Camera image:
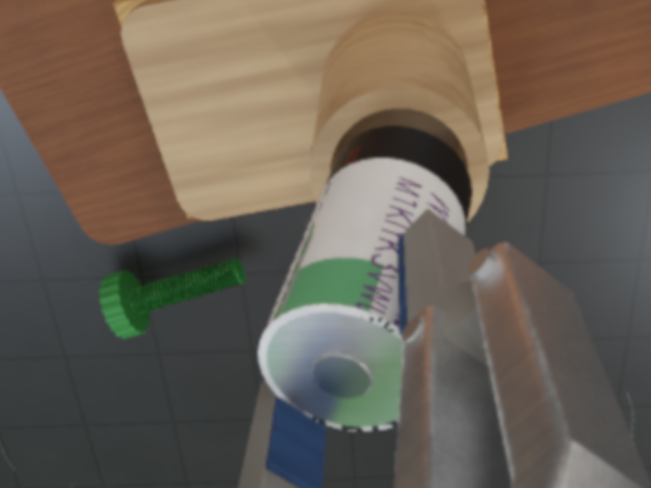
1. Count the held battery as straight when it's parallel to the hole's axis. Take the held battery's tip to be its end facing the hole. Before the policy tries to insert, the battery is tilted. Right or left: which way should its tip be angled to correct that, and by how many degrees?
Left, 12 degrees

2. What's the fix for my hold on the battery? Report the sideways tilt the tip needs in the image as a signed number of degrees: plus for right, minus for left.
-12°

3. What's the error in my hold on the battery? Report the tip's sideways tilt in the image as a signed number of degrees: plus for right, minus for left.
12°

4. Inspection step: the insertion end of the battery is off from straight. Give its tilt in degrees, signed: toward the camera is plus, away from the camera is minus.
9°

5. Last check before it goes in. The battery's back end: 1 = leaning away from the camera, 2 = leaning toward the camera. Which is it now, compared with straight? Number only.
1

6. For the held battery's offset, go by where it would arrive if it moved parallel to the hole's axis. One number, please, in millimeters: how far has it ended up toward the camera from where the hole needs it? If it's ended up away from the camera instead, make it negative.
+2 mm

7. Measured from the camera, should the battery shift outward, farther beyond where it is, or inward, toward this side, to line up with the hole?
Outward
